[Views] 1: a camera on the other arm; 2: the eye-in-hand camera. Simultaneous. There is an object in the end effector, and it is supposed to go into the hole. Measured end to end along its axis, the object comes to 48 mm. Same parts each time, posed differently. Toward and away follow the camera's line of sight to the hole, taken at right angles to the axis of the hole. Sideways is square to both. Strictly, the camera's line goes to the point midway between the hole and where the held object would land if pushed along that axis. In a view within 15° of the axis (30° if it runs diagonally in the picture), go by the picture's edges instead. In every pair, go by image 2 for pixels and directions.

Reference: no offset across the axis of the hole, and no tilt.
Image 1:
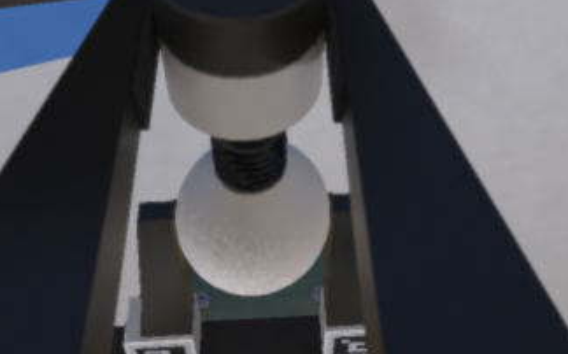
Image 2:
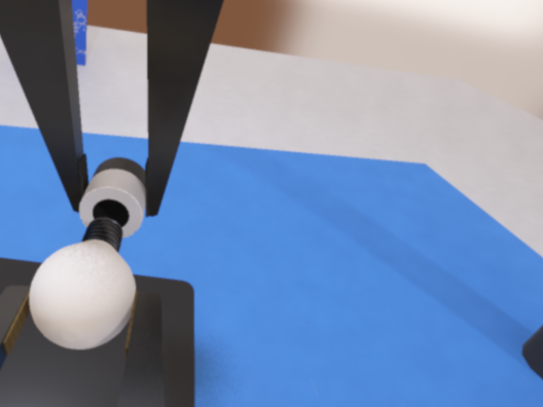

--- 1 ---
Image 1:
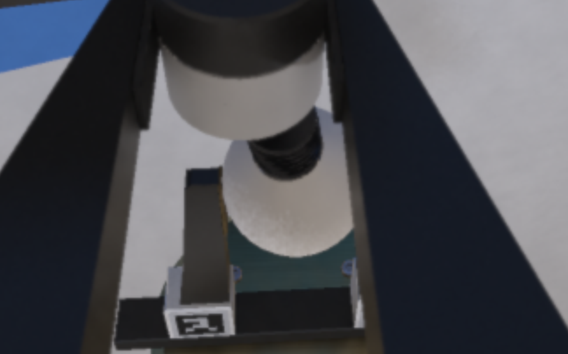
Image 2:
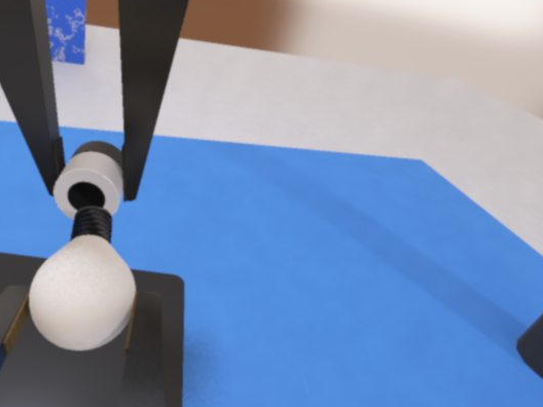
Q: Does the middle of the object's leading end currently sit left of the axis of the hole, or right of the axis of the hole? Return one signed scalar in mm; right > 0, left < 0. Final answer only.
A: 5
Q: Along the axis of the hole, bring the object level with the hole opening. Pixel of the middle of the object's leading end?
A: (100, 200)

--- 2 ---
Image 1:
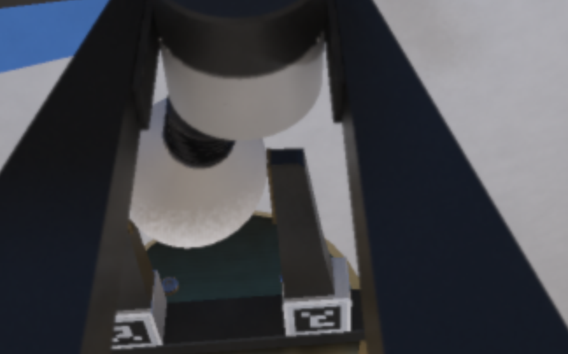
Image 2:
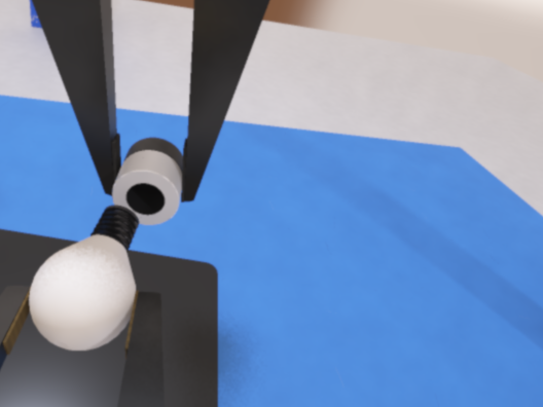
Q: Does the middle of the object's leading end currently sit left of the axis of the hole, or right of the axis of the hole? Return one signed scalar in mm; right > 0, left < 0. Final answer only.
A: -6
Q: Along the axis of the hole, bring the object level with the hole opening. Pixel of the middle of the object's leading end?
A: (126, 202)

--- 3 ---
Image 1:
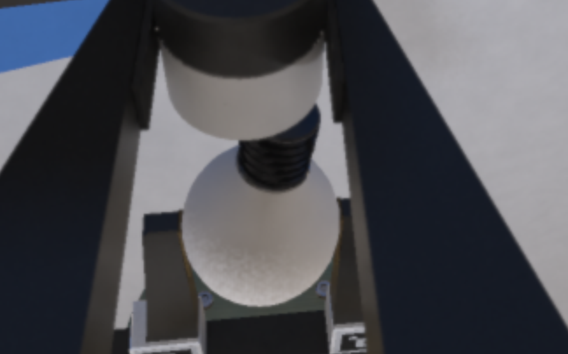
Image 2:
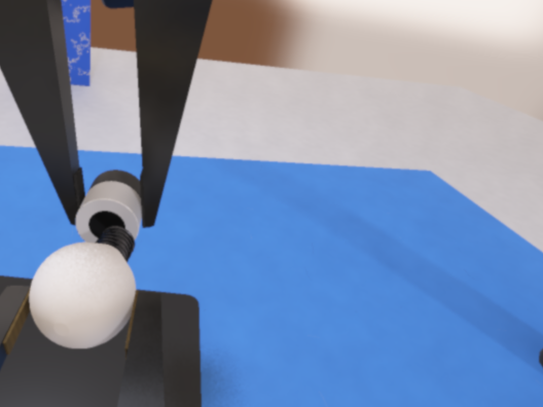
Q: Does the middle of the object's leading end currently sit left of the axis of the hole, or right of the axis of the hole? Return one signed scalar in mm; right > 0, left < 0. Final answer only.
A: 6
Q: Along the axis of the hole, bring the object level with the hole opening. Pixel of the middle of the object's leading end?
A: (122, 227)

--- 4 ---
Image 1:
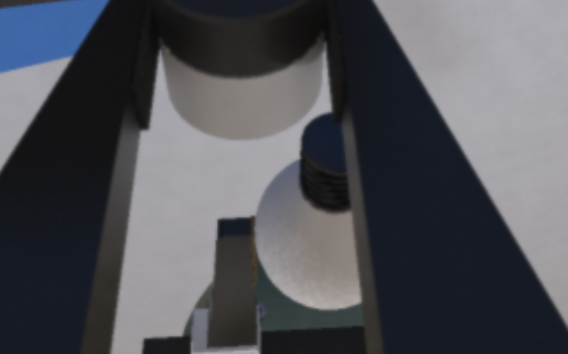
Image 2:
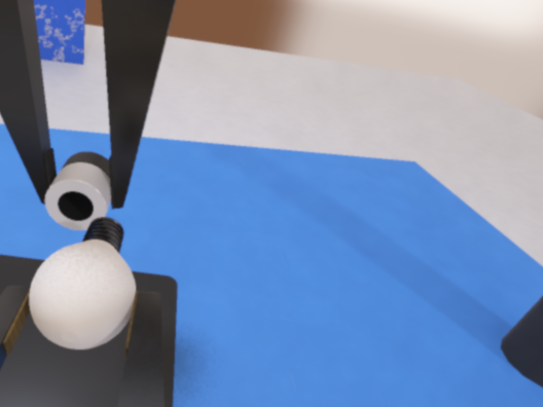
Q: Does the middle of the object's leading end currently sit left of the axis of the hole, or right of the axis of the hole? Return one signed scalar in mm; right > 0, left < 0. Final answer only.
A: 15
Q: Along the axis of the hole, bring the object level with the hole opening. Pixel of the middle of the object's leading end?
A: (114, 205)
